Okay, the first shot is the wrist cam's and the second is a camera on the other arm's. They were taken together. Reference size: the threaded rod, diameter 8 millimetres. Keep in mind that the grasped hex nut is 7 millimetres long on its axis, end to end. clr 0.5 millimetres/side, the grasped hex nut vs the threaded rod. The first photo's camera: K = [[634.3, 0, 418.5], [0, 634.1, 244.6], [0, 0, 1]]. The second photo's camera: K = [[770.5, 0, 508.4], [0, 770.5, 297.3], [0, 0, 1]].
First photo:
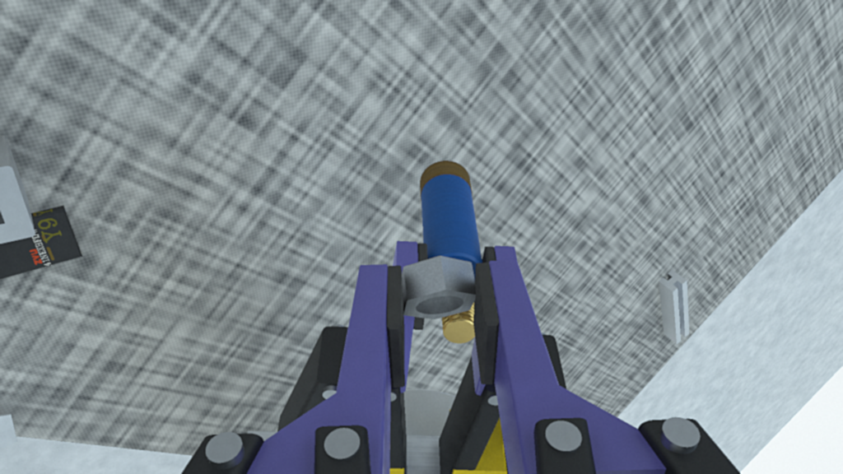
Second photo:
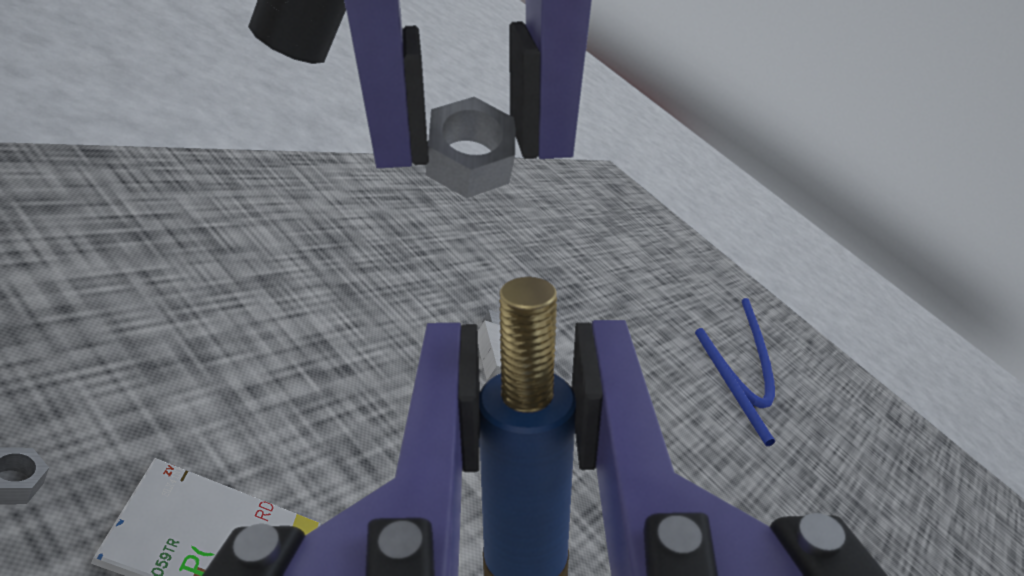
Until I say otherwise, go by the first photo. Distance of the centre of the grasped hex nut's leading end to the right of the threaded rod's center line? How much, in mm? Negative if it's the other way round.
-4.1
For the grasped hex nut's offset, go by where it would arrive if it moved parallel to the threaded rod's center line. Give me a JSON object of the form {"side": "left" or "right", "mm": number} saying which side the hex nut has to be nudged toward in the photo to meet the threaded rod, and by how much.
{"side": "right", "mm": 4.1}
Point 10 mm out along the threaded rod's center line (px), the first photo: (463, 366)
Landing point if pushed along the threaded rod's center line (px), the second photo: (470, 208)
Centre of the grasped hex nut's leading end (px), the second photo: (468, 162)
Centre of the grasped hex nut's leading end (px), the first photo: (434, 272)
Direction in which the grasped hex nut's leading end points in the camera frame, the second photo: [-0.14, 0.52, 0.84]
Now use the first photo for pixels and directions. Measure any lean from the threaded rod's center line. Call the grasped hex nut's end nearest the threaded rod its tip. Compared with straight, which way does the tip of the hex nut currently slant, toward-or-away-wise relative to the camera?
Toward the camera
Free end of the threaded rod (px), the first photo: (460, 332)
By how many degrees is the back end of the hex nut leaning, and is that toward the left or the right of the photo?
4°, toward the right.
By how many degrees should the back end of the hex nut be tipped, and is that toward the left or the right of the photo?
4°, toward the left.
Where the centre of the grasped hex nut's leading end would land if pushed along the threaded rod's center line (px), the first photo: (433, 245)
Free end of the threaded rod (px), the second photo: (528, 290)
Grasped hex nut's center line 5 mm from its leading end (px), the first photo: (438, 296)
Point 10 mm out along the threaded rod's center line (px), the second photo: (528, 225)
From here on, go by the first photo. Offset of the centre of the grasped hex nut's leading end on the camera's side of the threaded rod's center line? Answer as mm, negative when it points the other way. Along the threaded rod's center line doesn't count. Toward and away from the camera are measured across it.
+25.5
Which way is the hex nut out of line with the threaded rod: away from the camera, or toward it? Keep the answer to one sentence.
It is out of line toward the camera.
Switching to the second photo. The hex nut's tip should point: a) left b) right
b
